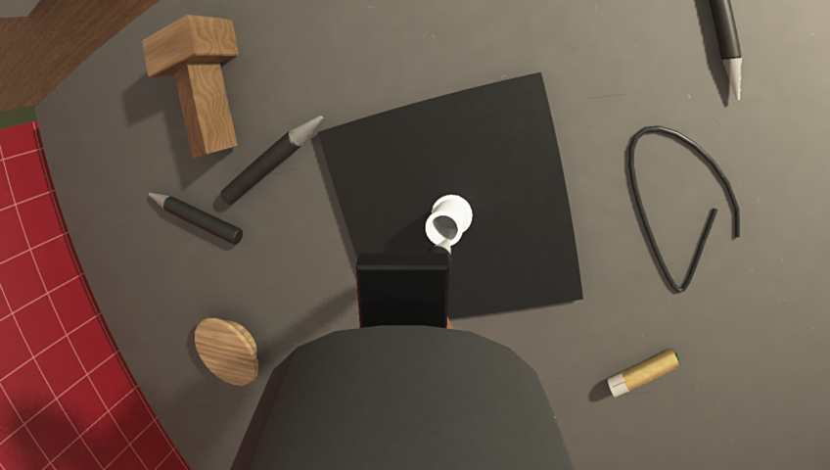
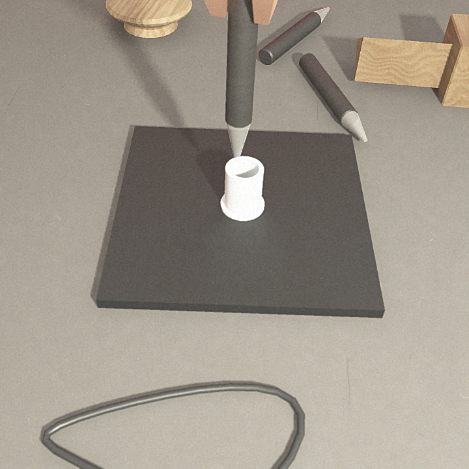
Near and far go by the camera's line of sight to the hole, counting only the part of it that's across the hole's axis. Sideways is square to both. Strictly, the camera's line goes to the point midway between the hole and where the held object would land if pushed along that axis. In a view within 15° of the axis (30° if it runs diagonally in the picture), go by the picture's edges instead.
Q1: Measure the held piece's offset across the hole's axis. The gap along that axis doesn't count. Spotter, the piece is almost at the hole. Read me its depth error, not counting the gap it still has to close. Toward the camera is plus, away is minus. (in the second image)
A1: +2 mm

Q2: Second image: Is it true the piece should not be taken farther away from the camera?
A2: No

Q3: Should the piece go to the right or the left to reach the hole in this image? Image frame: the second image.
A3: The right
